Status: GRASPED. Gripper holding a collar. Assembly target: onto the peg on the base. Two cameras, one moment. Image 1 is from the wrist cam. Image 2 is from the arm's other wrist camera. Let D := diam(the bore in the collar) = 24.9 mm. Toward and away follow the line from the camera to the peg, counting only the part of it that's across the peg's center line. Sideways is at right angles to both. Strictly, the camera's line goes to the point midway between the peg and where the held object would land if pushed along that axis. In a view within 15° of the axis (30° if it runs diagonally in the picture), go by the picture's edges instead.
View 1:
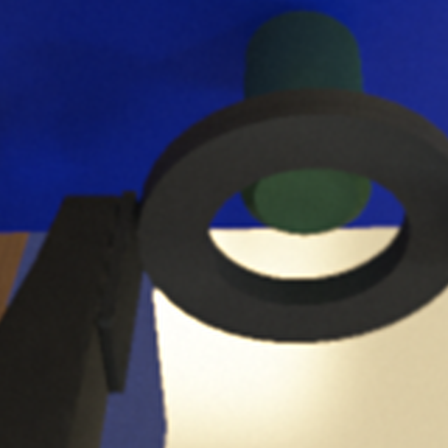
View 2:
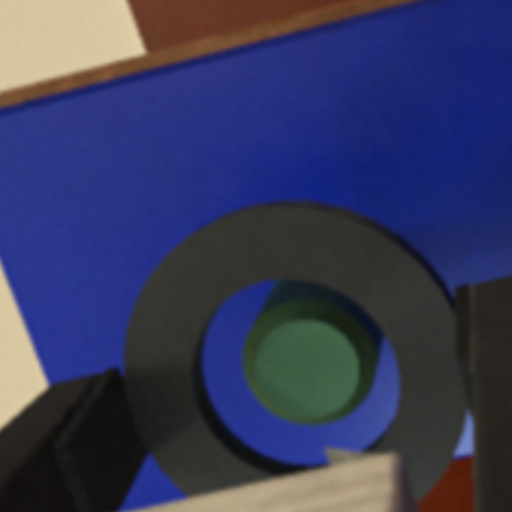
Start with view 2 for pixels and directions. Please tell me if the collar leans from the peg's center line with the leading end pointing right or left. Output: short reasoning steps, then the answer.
Leading end at [303, 369]
10 mm back along its center line: [285, 396]
If it were straight, that would be at [291, 401]
The difference has a component of 7.4 px left
At about 8.81 px/mm, that's 7.4 / 8.81 = 0.8 mm
Its tail end leans asin(0.8 / 10) = 5° that way, so its leading end points right
So: Right
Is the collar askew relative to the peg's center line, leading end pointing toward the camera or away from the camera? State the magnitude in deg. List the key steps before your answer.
If it were straight, the collar would be seen about 22° from end-on
It's seen about 21° from end-on
Its tail end leans 22 - 21 = 1° toward the camera, so its leading end points away from the camera
So: 1 deg away
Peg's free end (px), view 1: [305, 198]
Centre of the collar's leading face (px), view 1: [306, 213]
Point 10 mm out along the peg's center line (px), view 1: [307, 253]
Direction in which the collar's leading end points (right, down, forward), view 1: [-0.07, -0.71, 0.70]
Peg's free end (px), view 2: [307, 369]
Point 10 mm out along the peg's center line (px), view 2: [295, 400]
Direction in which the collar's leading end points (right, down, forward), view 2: [0.09, -0.32, 0.94]
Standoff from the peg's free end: 2.0 mm
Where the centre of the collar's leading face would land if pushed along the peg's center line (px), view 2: [305, 364]
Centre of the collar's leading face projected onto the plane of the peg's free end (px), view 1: [306, 202]
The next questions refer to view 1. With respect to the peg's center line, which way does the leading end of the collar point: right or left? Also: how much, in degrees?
3 deg left
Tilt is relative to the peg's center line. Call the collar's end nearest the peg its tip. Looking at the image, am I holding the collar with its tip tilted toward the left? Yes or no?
Yes
